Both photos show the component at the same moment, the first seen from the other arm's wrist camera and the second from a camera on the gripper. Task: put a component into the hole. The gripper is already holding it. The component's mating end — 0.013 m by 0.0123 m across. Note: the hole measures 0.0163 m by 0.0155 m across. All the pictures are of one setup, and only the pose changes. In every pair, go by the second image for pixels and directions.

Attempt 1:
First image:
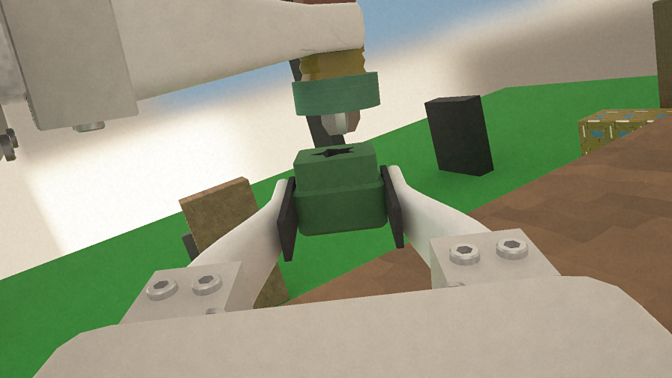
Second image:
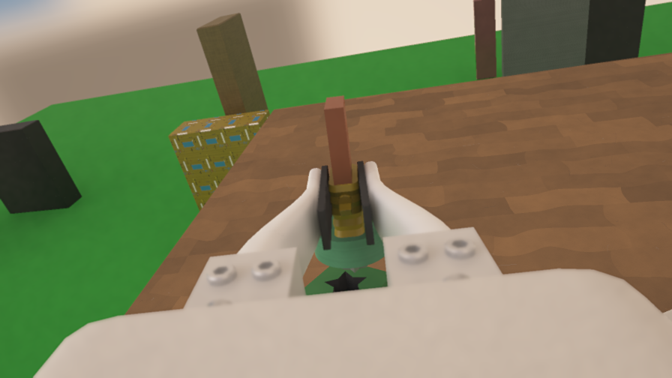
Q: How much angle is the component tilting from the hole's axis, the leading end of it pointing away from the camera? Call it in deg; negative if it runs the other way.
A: 0

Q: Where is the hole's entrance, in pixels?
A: [345, 283]

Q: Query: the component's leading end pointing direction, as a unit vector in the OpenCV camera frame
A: [0.12, 0.92, 0.37]

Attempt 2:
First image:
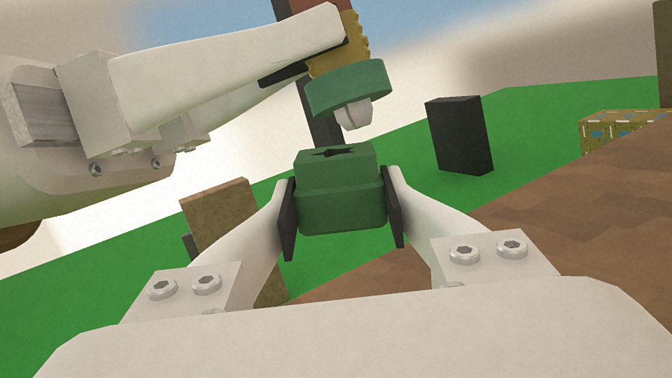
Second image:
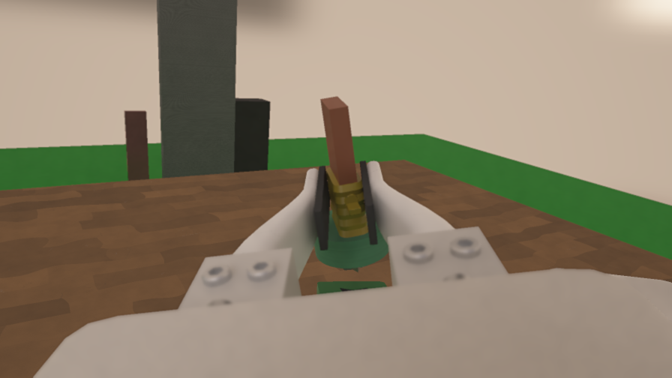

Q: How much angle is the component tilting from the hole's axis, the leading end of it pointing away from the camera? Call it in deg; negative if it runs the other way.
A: 14

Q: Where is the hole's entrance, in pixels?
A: [356, 295]

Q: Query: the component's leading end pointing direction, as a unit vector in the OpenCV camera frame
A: [0.13, 0.92, 0.38]
